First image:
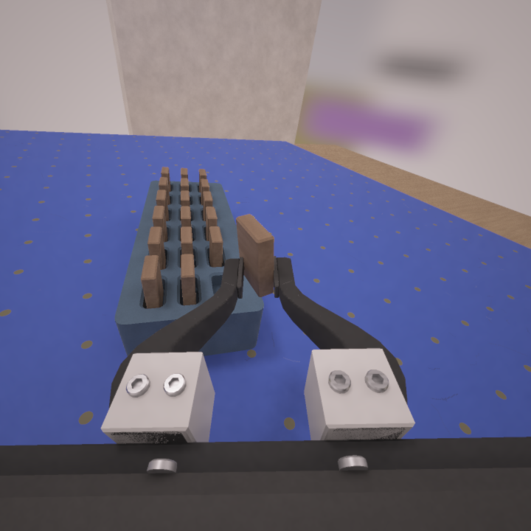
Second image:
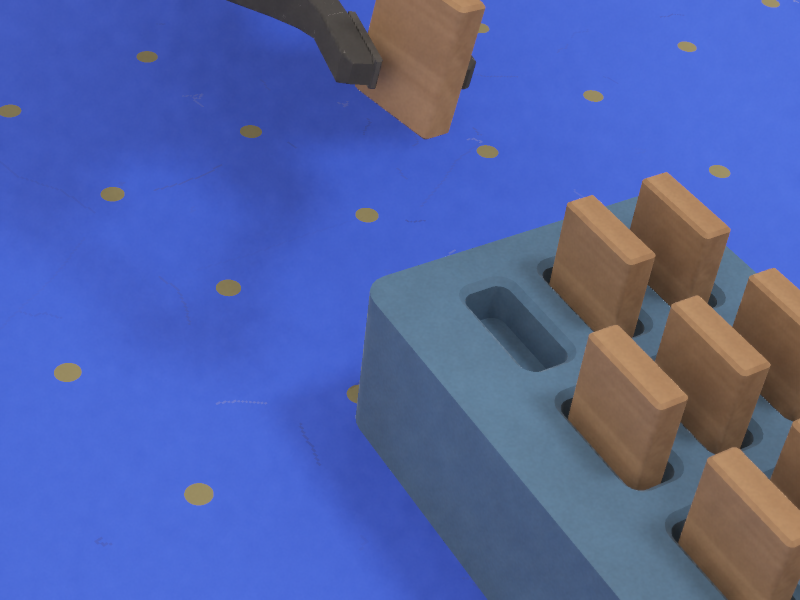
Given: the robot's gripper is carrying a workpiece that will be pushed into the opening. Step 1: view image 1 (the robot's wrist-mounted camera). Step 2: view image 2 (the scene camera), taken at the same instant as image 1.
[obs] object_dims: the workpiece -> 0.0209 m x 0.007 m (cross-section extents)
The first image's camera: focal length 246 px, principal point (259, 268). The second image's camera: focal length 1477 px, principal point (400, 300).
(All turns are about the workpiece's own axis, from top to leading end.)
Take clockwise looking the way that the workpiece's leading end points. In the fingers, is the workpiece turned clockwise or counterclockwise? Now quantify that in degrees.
25 degrees counterclockwise
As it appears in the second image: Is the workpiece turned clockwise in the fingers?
No
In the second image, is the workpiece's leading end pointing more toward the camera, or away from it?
Away
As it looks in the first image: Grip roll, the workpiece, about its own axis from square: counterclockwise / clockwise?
Counterclockwise
